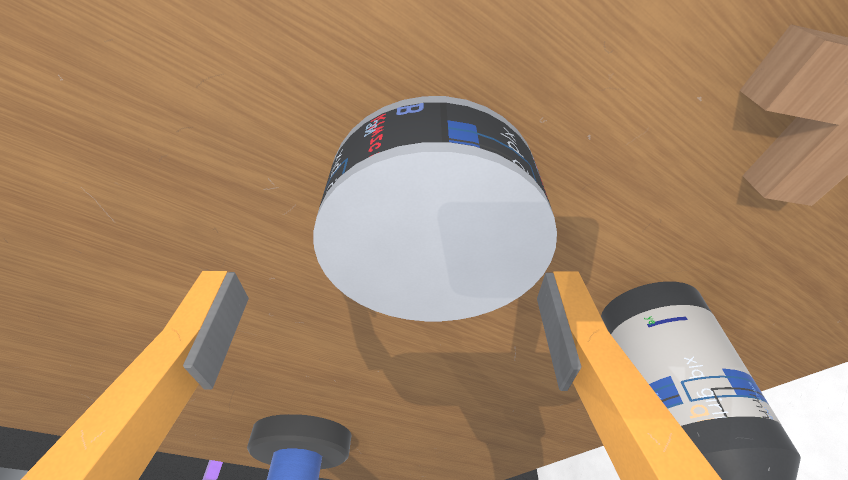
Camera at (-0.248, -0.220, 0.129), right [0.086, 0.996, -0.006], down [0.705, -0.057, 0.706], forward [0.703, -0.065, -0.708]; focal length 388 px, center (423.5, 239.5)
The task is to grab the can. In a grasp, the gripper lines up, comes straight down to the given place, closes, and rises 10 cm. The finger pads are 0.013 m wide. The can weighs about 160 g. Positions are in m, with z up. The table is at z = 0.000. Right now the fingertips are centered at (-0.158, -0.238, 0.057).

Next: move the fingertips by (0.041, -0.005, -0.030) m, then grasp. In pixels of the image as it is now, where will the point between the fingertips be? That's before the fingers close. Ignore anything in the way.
(398, 290)

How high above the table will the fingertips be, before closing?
0.027 m

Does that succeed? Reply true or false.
false

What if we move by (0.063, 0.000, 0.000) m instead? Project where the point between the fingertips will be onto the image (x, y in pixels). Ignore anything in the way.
(413, 380)

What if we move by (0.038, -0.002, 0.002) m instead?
(399, 355)
